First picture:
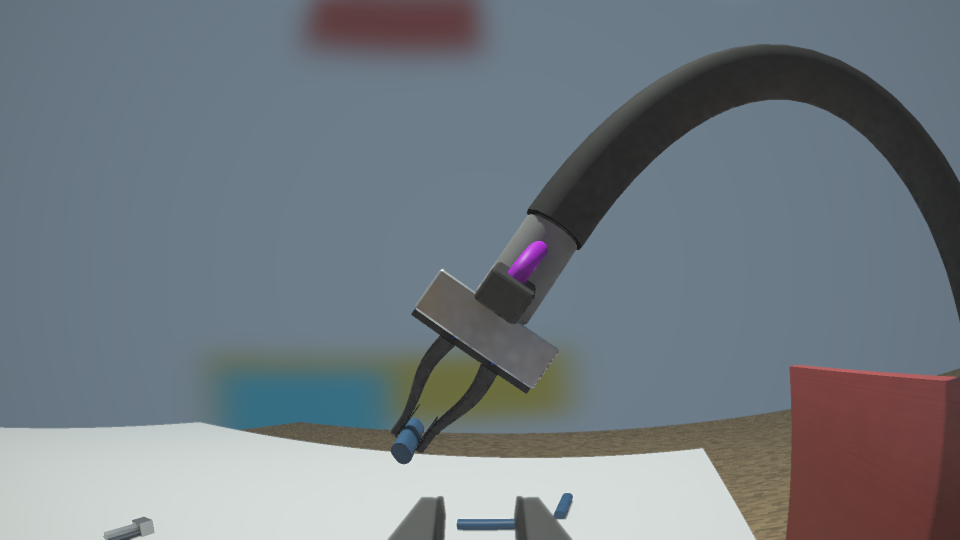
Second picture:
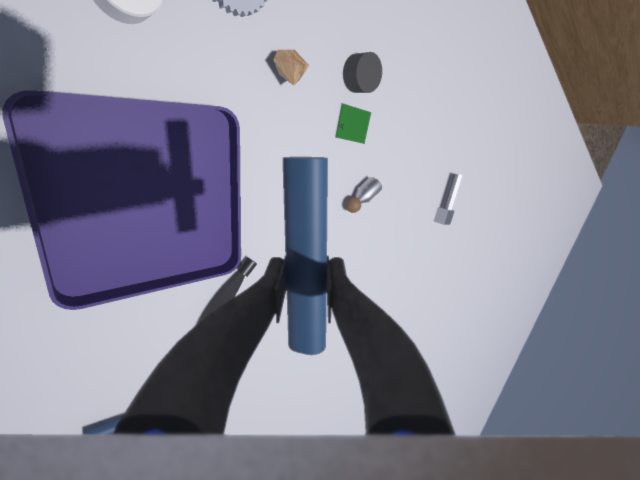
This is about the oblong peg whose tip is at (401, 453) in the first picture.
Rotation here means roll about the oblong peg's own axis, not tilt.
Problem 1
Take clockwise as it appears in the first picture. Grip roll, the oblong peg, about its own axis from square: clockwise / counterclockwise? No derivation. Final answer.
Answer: clockwise
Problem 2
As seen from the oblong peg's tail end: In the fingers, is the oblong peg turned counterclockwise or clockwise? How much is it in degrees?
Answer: 19.3° counterclockwise
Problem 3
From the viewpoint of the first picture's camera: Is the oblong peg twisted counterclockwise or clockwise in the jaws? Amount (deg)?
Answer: 19.3° clockwise
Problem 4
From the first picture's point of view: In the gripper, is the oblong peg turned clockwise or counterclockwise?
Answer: clockwise
